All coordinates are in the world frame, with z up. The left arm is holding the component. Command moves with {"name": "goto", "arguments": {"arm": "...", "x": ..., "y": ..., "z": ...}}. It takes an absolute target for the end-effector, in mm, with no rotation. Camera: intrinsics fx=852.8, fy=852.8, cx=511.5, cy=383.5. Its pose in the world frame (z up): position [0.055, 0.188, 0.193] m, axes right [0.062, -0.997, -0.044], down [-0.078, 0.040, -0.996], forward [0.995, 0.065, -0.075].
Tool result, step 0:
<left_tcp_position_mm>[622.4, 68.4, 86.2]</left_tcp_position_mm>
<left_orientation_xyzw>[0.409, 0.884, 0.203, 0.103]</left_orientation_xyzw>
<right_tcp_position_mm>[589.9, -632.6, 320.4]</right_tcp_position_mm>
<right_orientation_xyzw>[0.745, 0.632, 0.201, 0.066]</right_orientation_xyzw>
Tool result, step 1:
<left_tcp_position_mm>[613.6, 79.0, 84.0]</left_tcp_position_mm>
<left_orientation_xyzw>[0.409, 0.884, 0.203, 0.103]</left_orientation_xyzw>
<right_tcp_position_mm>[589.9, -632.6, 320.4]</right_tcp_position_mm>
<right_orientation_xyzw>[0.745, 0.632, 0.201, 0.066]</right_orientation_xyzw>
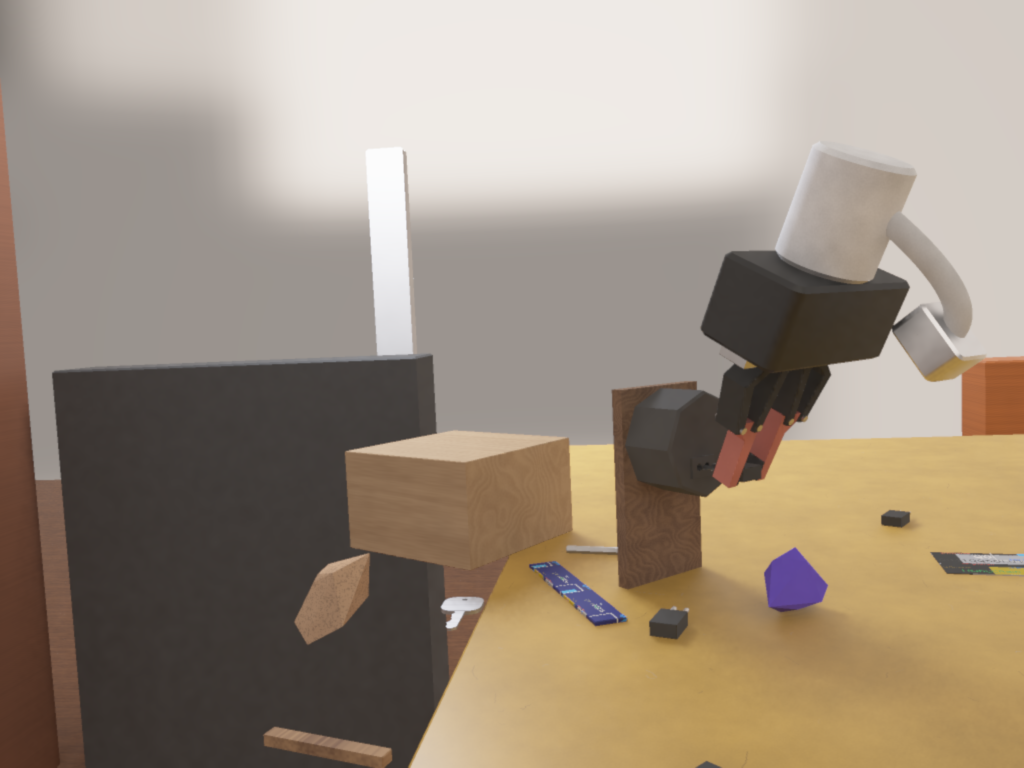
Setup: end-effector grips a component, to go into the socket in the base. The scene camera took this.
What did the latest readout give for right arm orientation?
[0.745, 0.632, 0.201, 0.066]
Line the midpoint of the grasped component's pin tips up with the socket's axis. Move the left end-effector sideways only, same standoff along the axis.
{"name": "goto", "arguments": {"arm": "left", "x": 611.6, "y": 81.4, "z": 84.1}}
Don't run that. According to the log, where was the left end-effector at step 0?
[622.4, 68.4, 86.2]
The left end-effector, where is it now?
[613.6, 79.0, 84.0]
